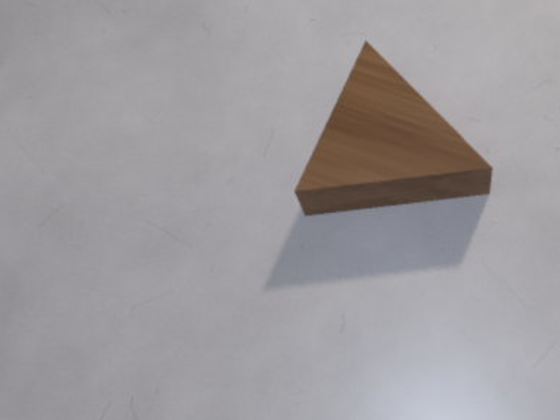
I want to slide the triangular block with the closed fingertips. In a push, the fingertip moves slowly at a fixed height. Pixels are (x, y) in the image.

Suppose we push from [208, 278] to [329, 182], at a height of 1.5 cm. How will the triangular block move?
It slides along with almost no turn.
